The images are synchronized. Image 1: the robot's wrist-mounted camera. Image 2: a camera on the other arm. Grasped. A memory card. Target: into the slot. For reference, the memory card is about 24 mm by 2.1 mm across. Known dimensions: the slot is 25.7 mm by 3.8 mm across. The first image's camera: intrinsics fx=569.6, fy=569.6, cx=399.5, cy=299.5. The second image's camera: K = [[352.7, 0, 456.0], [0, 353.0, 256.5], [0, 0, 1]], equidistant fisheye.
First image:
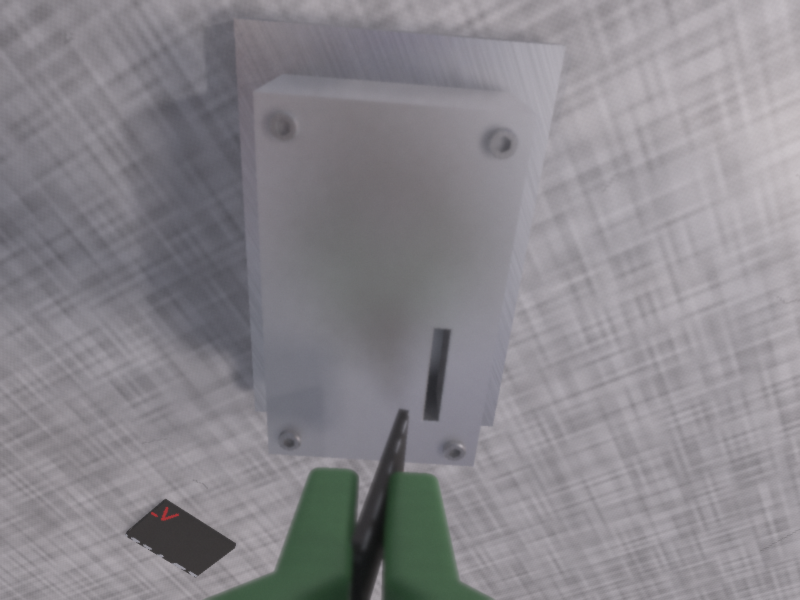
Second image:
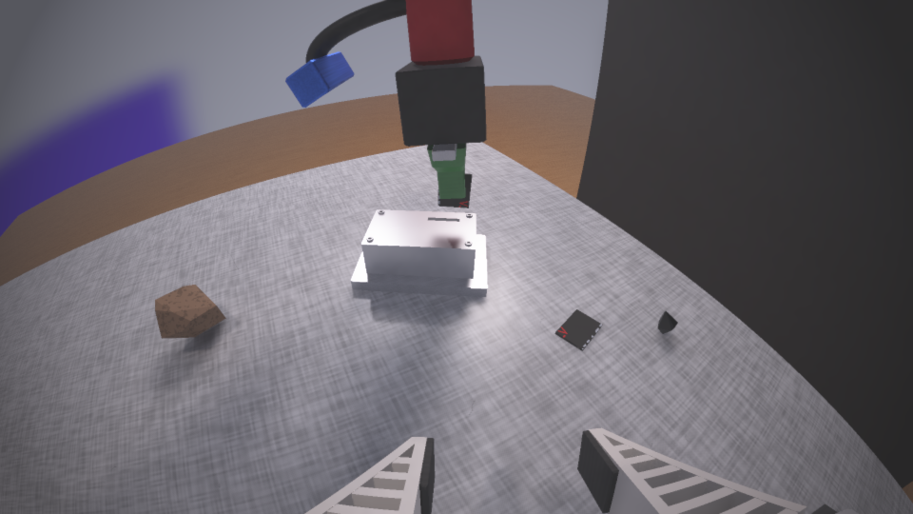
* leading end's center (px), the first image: x=400, y=453
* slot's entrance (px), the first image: x=436, y=377
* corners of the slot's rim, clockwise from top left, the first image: x=433, y=329, x=451, y=330, x=438, y=422, x=422, y=421
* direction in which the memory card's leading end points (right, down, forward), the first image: [0.23, -0.47, 0.85]
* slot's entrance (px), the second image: x=443, y=219
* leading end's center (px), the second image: x=453, y=206
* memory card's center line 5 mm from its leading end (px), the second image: x=453, y=201
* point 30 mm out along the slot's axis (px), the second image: x=444, y=186
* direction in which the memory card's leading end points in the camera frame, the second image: [-0.05, 0.63, 0.77]
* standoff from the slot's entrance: 16.9 mm
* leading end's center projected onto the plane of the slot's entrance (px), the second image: x=452, y=224
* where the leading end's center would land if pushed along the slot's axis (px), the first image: x=401, y=402

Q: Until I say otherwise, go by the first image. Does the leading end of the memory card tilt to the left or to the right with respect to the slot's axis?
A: right

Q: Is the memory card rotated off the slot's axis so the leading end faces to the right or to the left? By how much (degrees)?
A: 13° right

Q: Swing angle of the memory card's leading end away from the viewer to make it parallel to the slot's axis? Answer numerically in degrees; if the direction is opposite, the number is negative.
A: 1

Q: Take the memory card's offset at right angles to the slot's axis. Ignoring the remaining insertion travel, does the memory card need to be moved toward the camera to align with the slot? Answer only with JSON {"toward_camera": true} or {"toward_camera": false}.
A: {"toward_camera": true}

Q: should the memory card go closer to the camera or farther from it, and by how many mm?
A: closer to the camera, 6.8 mm

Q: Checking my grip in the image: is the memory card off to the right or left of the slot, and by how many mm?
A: Left, 8.4 mm

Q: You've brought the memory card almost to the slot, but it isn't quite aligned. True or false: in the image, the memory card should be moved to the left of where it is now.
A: False

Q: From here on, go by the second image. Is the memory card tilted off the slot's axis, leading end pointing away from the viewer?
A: yes

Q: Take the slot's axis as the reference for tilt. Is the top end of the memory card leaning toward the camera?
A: Yes
